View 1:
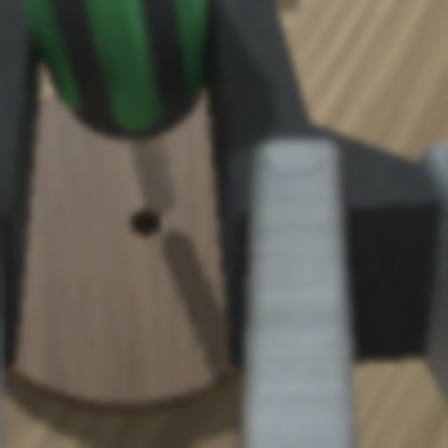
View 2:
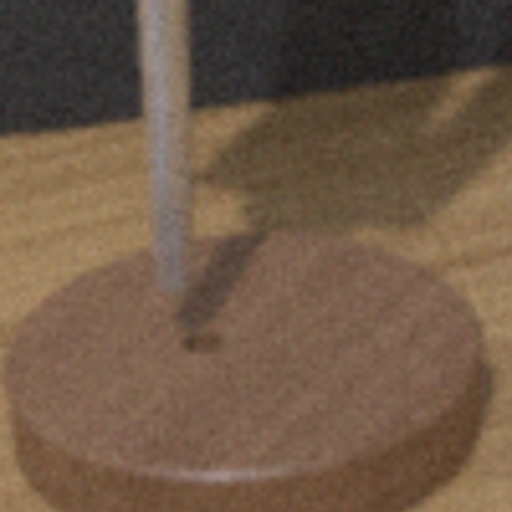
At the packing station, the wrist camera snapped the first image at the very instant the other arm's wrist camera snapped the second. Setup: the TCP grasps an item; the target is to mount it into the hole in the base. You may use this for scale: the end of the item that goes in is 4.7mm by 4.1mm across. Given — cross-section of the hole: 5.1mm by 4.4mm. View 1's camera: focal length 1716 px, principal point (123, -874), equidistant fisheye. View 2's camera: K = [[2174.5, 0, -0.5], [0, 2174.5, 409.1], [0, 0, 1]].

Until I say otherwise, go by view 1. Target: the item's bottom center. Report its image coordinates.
(160, 201)
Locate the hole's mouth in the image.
(146, 222)
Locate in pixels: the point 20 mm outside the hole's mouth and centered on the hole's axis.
(143, 185)
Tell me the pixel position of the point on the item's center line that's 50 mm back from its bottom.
(136, 91)
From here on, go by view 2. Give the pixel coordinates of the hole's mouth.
(203, 342)
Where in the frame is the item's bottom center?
(175, 285)
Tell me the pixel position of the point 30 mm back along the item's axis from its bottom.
(163, 25)
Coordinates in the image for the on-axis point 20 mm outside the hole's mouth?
(189, 177)
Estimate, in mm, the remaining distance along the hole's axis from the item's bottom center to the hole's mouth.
7 mm
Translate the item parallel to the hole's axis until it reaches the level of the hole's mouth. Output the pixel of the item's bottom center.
(181, 343)
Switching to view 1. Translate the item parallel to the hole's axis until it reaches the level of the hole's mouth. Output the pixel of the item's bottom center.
(160, 214)
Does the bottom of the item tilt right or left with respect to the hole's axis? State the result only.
right
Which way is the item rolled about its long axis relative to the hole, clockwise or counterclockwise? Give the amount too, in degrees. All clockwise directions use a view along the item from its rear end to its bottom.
Unclear from this view: probably between 8.0° clockwise and 28.0° counterclockwise. A closer look or another angle would help.
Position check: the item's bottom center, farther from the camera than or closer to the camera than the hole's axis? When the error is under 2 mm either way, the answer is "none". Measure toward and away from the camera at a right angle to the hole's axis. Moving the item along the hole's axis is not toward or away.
none
